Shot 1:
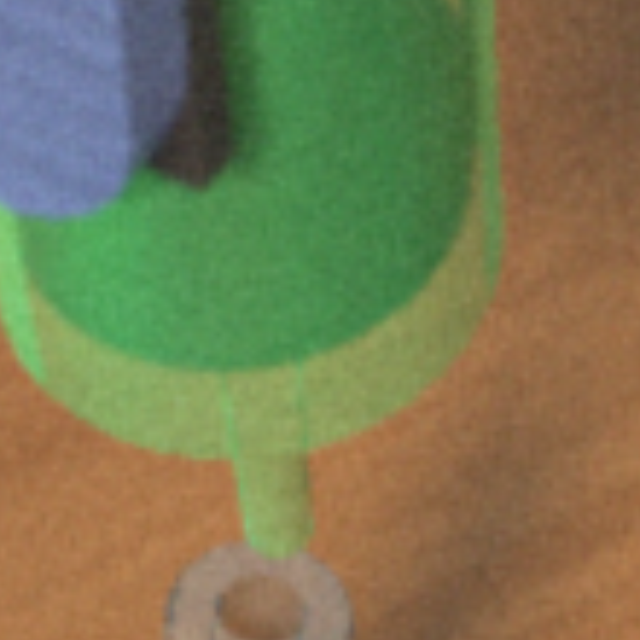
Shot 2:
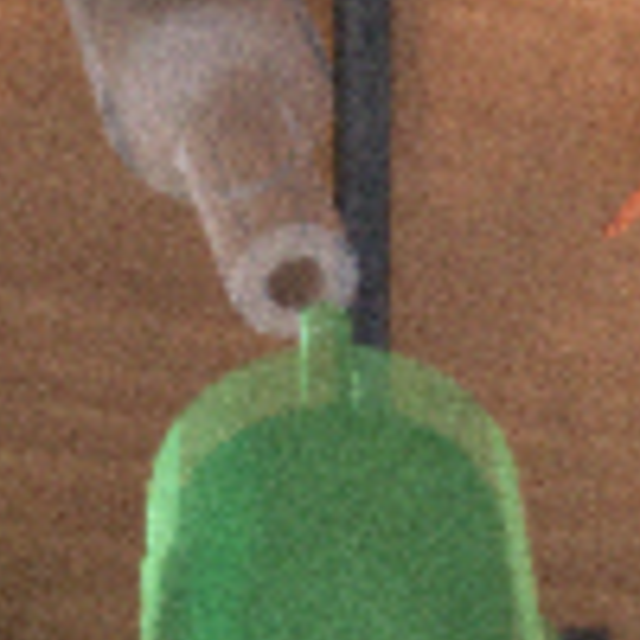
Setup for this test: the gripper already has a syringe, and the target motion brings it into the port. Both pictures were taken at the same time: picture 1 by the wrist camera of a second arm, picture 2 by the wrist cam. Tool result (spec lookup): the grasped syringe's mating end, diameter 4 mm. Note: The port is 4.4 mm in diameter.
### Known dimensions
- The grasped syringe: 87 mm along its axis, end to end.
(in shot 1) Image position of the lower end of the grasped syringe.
(279, 529)
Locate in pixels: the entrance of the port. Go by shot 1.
(261, 609)
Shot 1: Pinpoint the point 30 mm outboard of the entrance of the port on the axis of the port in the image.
(334, 172)
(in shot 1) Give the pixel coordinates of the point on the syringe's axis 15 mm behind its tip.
(257, 347)
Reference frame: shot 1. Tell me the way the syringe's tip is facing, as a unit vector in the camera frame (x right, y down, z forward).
[0.16, 0.45, 0.88]
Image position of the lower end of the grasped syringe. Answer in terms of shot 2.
(324, 321)
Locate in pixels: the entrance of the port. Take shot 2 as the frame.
(296, 284)
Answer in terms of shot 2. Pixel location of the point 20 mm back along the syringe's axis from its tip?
(332, 481)
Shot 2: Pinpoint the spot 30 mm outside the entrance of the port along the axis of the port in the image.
(405, 546)
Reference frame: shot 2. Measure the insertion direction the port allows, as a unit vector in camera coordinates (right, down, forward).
[-0.22, -0.49, 0.84]
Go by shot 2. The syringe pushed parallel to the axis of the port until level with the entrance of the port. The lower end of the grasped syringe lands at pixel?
(307, 281)
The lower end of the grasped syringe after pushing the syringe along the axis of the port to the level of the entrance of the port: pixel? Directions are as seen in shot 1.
(268, 598)
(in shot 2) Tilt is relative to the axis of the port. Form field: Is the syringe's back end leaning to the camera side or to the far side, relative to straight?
The back end leans 7.6° to the camera side.
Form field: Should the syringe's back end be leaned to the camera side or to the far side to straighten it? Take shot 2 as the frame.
The back end should be leaned 7.6° to the far side.
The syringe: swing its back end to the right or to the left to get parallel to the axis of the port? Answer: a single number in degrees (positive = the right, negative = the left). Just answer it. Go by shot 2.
9.4
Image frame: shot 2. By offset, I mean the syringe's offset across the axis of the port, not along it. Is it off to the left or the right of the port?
right
